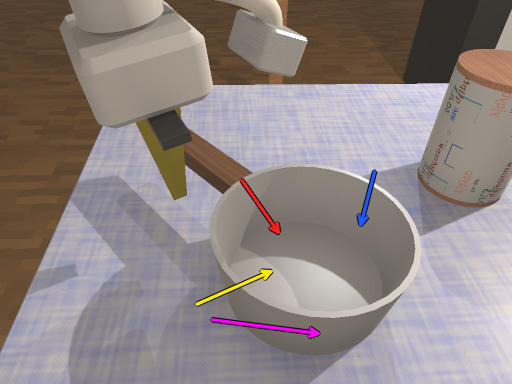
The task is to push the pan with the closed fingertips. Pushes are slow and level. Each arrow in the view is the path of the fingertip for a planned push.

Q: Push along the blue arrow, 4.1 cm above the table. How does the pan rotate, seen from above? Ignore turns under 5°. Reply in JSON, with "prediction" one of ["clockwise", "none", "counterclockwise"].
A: {"prediction": "clockwise"}

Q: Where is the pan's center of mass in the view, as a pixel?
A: [299, 253]
